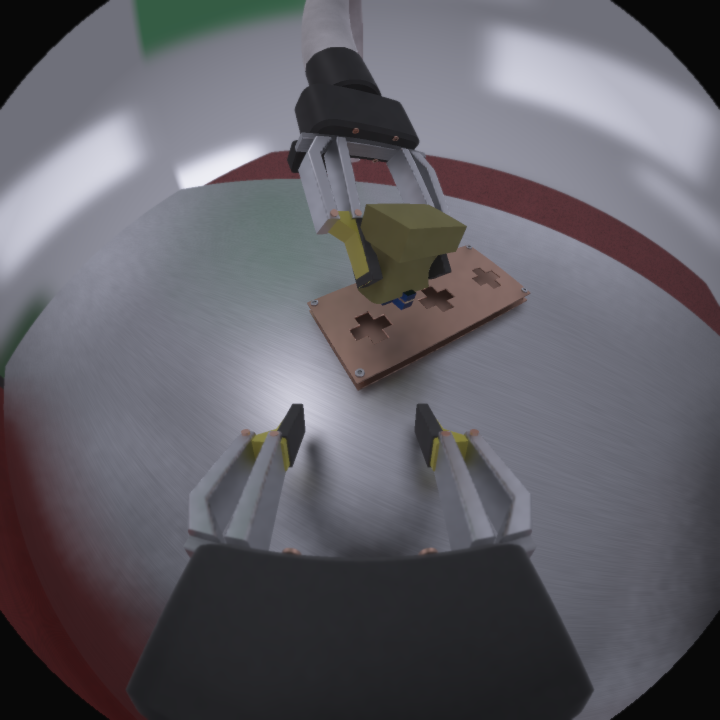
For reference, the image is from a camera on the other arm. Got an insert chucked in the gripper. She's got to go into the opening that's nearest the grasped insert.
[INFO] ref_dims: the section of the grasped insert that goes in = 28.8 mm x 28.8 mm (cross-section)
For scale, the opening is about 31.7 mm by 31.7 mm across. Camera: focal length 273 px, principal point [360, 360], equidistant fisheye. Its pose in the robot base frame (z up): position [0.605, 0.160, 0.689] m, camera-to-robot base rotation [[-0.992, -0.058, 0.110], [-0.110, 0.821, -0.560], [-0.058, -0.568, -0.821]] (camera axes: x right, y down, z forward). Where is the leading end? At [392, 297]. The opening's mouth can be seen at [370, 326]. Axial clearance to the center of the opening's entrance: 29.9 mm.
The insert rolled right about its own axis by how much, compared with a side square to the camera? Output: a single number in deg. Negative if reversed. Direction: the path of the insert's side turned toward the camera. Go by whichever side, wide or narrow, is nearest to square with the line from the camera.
-34
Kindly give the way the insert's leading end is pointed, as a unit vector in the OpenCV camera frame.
[-0.20, 0.63, 0.75]
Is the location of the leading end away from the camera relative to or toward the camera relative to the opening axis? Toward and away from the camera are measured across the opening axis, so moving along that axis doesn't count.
Away
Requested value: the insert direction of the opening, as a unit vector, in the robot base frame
[0.00, 0.00, -1.00]
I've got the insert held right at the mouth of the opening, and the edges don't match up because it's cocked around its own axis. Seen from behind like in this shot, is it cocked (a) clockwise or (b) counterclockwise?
b
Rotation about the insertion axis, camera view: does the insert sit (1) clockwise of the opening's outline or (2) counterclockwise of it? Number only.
2
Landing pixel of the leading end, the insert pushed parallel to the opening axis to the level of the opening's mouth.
[390, 325]
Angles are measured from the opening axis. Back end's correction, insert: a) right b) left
b
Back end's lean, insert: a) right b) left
a
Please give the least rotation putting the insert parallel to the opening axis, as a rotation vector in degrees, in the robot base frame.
[-7, 14, 0]
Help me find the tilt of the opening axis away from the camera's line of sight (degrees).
42
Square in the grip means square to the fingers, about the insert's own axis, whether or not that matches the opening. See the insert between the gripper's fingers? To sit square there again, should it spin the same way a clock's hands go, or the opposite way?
It should spin the same way as a clock's hands, by 10°.
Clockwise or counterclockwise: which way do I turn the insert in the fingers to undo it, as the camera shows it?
clockwise
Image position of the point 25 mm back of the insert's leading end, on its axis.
[402, 267]
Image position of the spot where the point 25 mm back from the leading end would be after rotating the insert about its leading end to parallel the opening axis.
[393, 268]
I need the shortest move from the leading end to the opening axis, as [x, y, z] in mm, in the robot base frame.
[15.6, 2.6, 0.0]
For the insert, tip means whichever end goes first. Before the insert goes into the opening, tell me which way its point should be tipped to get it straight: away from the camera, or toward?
Away
